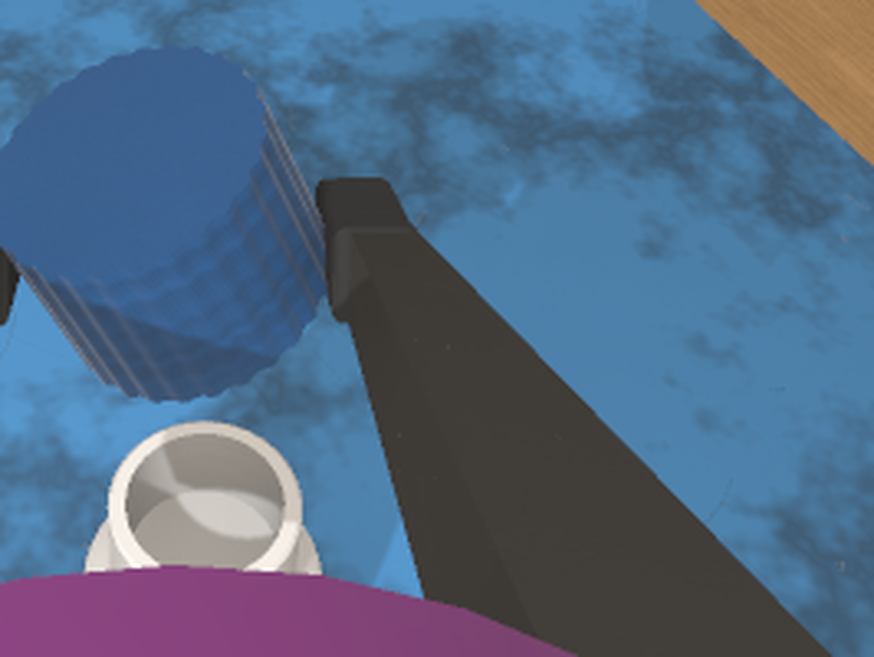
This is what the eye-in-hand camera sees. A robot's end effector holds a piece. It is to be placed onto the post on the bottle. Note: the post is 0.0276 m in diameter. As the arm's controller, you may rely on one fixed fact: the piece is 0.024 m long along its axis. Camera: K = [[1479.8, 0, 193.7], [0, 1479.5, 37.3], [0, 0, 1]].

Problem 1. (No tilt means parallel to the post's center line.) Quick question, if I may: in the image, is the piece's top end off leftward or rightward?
It is off 21° leftward.

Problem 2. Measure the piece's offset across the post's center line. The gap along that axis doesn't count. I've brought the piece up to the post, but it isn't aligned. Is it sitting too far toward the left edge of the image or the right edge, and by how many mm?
The left edge, 1.4 mm

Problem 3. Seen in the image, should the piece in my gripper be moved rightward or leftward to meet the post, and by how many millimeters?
Rightward, 1.4 mm

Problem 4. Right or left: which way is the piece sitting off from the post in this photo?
left
